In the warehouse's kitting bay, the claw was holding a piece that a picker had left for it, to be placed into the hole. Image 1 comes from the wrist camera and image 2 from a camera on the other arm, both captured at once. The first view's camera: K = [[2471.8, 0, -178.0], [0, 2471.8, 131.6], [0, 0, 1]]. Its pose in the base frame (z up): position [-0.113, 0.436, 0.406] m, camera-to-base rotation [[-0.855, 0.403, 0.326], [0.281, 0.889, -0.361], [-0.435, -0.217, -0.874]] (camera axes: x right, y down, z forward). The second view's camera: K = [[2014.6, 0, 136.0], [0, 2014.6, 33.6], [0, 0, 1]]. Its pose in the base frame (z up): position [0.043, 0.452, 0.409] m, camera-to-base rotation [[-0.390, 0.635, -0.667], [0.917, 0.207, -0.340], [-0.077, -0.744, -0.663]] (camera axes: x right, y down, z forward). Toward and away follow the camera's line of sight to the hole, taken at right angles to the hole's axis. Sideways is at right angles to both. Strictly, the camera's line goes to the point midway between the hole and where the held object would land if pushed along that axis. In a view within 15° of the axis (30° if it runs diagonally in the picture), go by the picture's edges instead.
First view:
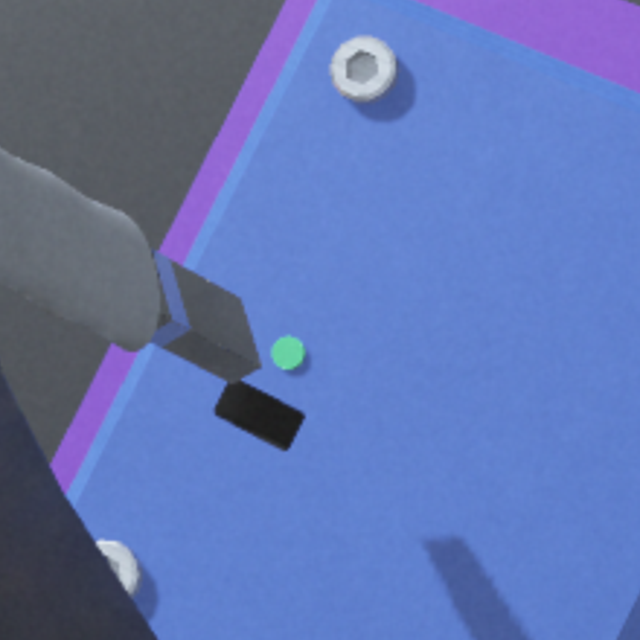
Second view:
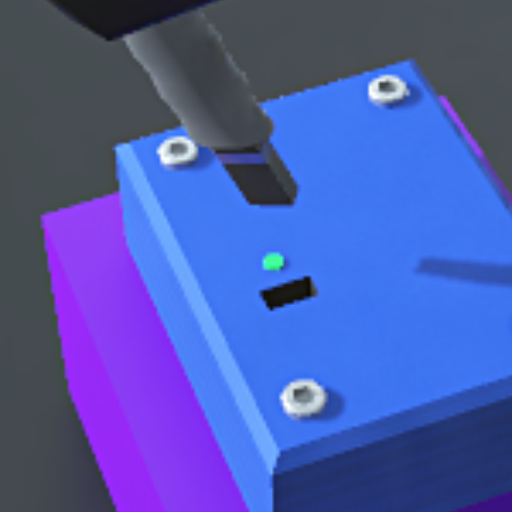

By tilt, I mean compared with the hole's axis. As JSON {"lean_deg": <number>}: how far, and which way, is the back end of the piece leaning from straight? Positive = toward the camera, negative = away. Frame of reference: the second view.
{"lean_deg": 6}
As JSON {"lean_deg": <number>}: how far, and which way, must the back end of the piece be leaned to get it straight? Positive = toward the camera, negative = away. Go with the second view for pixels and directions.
{"lean_deg": -6}
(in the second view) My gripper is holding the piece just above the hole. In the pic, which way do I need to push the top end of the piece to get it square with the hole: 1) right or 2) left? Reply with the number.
1
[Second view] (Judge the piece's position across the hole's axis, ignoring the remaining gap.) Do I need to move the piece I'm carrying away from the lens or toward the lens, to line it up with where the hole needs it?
I need to move it toward the lens.
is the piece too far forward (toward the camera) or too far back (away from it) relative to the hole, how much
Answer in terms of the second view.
too far back, 3.3 mm
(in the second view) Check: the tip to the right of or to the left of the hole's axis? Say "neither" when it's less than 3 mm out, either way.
neither
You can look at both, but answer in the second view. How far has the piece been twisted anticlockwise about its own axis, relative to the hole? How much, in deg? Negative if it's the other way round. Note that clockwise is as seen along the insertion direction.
-39
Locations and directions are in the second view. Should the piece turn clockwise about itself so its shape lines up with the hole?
No
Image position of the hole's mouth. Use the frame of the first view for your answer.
(258, 413)
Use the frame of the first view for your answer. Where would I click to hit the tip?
(237, 341)
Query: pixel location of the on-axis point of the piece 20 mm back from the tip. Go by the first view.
(22, 227)
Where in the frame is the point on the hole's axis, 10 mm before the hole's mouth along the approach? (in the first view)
(210, 393)
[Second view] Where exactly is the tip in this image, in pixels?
(274, 196)
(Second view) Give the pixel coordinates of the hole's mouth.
(289, 293)
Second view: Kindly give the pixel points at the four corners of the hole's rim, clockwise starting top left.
(258, 291), (309, 275), (320, 294), (268, 310)
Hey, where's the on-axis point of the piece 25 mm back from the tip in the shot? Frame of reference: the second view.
(171, 38)
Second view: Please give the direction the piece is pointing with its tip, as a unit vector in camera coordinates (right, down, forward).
[0.41, 0.61, 0.68]
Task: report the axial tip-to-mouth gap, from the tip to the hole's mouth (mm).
10.3 mm
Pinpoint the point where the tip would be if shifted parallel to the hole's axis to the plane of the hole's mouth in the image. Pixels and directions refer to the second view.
(277, 268)
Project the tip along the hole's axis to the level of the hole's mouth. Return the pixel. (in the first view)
(286, 365)
